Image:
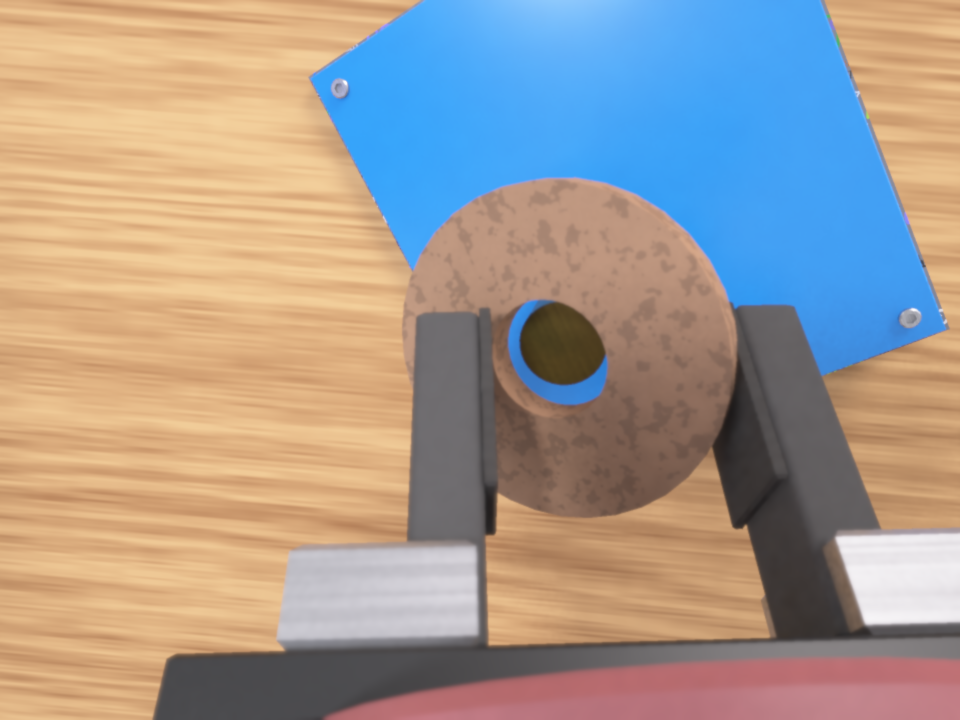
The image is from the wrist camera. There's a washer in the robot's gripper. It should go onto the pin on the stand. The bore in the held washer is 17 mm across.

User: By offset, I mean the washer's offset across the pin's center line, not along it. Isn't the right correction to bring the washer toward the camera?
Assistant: No
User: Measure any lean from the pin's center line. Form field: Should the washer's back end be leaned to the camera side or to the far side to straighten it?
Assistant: The back end should be leaned 5° to the camera side.
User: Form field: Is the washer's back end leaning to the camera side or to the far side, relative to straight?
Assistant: The back end leans 5° to the far side.
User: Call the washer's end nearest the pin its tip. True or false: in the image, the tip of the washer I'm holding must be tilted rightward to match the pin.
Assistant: False
